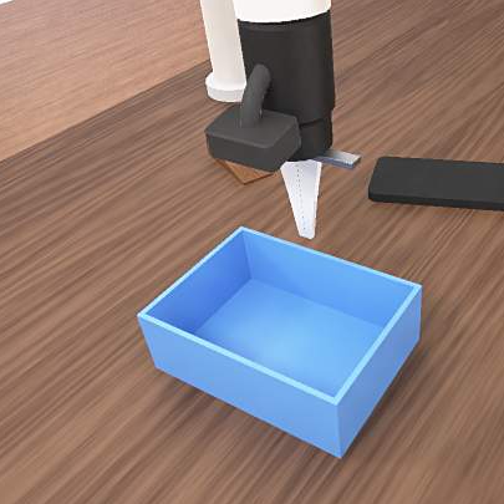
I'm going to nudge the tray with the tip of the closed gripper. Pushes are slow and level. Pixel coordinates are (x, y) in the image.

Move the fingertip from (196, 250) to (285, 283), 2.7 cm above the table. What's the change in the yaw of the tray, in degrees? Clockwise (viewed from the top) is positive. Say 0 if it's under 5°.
18
